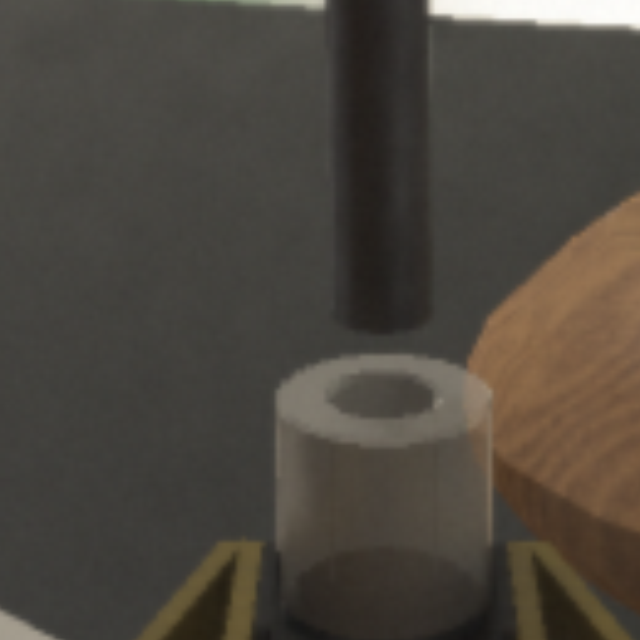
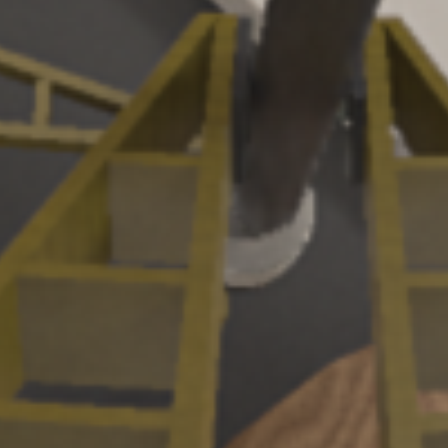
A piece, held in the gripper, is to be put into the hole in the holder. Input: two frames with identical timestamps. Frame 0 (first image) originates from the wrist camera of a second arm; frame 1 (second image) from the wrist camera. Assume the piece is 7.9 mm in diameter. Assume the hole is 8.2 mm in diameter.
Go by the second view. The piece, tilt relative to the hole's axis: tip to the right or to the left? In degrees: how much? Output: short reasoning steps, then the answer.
Tip at (266, 200)
50 mm back along its center line: (289, 118)
If it were straight, that would be at (298, 122)
The difference has a component of 9.1 px to the left
At about 10.81 px/mm, that's 9.1 / 10.81 = 0.8 mm
Its rear end leans asin(0.8 / 50) = 1° that way, so its tip points to the right
So: 1° right
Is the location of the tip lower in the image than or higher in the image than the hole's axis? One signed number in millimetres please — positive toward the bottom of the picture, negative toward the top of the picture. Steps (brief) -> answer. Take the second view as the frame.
Tip at (266, 200), hole at (245, 208)
Gap along the axis ≈ 5.9 mm
Pushed straight in, it lands at (264, 207)
Its miss has a component of 0.7 px toward the top of the picture
Scale that way ≈ 7.71 px/mm
Offset = 0.7 / 7.71 = 0.1 mm
So: -0.1
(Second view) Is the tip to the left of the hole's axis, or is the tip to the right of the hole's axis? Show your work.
Tip at (266, 200), hole at (245, 208)
Gap along the axis ≈ 5.9 mm
Pushed straight in, it lands at (264, 207)
Its miss has a component of 18.9 px to the right
Scale that way ≈ 8.25 px/mm
Offset = 18.9 / 8.25 = 2.3 mm
So: Right
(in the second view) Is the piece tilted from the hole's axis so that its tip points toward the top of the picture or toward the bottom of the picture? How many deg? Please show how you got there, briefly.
Tip at (266, 200)
50 mm back along its center line: (289, 118)
If it were straight, that would be at (298, 122)
The difference has a component of 4.2 px toward the top of the picture
At about 10.13 px/mm, that's 4.2 / 10.13 = 0.4 mm
Its rear end leans asin(0.4 / 50) = 0° that way
So: 0°
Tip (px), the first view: (382, 314)
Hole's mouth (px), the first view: (384, 394)
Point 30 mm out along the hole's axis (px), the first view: (382, 25)
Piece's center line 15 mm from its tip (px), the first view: (380, 133)
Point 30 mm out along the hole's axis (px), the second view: (258, 168)
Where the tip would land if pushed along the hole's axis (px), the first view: (382, 382)
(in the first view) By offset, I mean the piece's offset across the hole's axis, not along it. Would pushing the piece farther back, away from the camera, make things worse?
Yes
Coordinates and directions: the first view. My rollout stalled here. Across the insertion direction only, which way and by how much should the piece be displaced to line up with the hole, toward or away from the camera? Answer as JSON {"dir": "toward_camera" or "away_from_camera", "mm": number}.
{"dir": "toward_camera", "mm": 2.3}
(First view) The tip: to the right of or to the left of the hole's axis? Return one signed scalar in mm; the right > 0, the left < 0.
-0.1
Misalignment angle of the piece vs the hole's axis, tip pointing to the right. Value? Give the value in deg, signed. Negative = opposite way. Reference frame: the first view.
0
